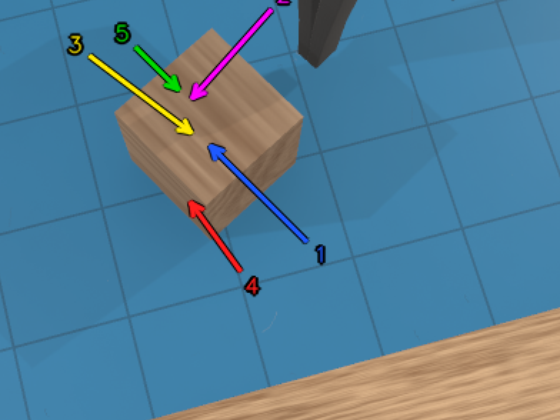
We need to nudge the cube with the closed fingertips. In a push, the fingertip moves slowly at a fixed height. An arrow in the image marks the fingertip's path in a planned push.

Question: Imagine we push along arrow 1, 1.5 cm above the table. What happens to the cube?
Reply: It slides along with almost no turn.
